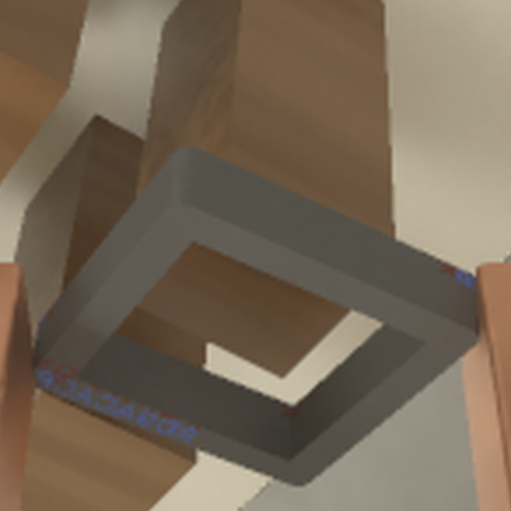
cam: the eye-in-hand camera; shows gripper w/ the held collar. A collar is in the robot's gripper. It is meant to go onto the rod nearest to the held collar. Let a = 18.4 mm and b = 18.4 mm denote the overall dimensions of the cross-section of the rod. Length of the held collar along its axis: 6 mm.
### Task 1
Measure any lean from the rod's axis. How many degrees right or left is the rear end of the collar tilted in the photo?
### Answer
2° left.
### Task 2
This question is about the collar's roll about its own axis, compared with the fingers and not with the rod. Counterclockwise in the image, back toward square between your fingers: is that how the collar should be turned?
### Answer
Yes
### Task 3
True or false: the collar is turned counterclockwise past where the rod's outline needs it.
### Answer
True
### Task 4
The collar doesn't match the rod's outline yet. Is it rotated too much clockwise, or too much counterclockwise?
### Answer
It's rotated too much counterclockwise.
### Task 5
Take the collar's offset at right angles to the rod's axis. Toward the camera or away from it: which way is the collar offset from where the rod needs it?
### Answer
Toward
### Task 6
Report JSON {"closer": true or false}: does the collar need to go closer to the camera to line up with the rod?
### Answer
{"closer": false}
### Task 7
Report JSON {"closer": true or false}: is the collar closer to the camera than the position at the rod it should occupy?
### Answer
{"closer": true}
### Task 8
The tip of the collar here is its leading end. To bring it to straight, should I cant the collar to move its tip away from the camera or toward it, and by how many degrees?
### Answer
Tip away from the camera, 8°
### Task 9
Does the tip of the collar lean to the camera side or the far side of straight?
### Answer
It leans to the camera side, by 8°.
